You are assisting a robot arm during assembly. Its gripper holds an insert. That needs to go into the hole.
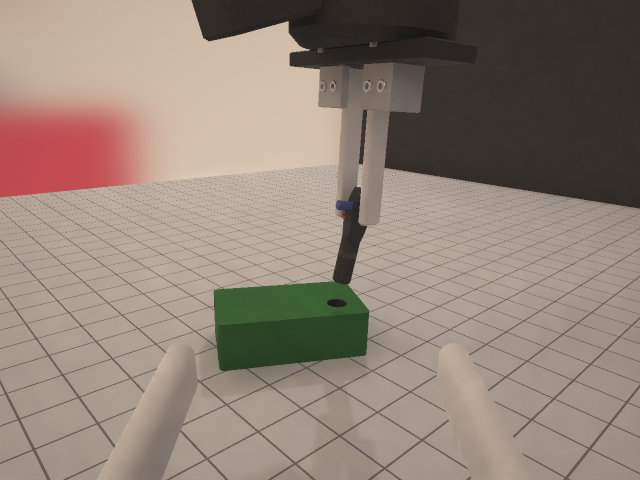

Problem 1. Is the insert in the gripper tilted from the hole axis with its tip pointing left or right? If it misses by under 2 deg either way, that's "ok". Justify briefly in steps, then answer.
Tip at [341, 280]
30 mm back along its center line: [356, 218]
If it were straight, that would be at [344, 216]
The difference has a component of 11.9 px right
At about 2.3 px/mm, that's 11.9 / 2.3 = 5.2 mm
Its back end leans asin(5.2 / 30) = 10° that way, so its tip points left
Final answer: left
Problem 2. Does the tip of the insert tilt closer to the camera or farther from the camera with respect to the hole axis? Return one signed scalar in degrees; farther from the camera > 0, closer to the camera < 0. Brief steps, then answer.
Tip at [341, 280]
30 mm back along its center line: [356, 218]
If it were straight, that would be at [344, 216]
The difference has a component of 0.6 px closer to the camera
At about 0.55 px/mm, that's 0.6 / 0.55 = 1.1 mm
Its back end leans asin(1.1 / 30) = 2° that way, so its tip points farther from the camera
Final answer: +2
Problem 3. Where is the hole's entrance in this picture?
[336, 303]
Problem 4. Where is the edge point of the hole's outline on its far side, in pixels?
[337, 299]
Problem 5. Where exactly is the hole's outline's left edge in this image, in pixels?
[327, 302]
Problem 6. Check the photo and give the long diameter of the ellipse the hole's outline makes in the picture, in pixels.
19 px
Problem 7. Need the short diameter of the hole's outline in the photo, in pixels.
8 px
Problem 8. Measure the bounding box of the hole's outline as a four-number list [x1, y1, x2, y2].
[327, 299, 346, 307]
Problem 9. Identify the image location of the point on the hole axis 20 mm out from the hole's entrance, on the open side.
[338, 262]
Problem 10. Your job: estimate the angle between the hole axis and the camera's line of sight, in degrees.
66 deg
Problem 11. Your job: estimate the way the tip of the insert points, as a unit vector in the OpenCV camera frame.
[-0.20, 0.92, 0.33]
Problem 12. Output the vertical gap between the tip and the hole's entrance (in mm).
12.2 mm
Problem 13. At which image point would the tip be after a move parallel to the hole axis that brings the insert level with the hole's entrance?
[340, 305]
